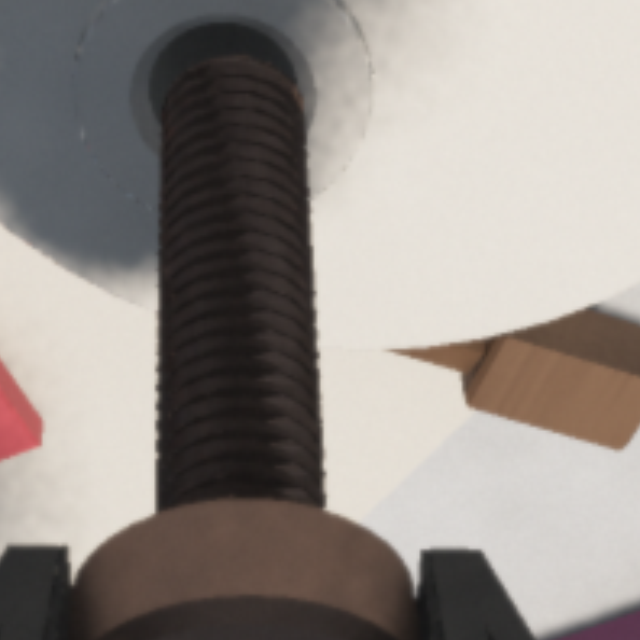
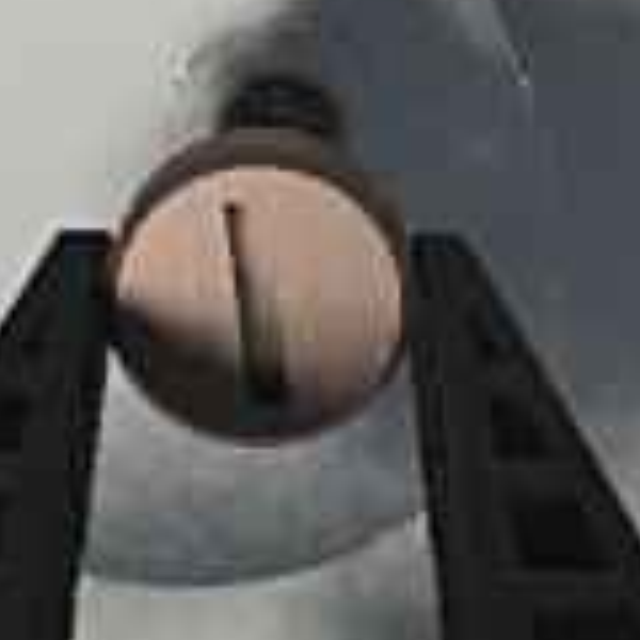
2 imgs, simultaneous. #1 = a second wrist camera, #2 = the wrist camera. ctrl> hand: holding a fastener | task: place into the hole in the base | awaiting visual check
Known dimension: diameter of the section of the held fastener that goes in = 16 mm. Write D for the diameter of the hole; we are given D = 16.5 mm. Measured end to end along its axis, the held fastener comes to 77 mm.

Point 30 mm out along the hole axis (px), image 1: [222, 258]
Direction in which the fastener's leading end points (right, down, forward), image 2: [0.02, -0.27, 0.96]
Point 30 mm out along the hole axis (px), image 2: [280, 222]
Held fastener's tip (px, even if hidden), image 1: [232, 110]
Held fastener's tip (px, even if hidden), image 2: [274, 141]
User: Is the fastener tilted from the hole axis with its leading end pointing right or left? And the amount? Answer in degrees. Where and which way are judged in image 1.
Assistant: 1° left
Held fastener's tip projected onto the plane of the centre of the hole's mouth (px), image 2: [274, 136]
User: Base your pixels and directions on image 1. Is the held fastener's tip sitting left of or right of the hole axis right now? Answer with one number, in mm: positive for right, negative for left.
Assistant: 1.0
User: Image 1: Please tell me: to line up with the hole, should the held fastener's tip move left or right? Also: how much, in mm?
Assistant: 1.0 mm left
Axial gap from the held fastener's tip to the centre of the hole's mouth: 2.2 mm
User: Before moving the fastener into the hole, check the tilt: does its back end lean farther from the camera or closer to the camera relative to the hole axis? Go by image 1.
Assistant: Farther
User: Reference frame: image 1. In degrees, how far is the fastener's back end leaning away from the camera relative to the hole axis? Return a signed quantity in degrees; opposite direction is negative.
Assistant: 10
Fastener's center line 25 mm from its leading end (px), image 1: [236, 274]
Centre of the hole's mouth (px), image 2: [282, 136]
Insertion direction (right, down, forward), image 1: [-0.01, -0.69, 0.72]
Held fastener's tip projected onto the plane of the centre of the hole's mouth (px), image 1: [232, 100]
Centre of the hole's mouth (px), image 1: [223, 100]
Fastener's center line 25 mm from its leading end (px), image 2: [270, 182]
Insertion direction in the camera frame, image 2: [0.01, -0.43, 0.90]
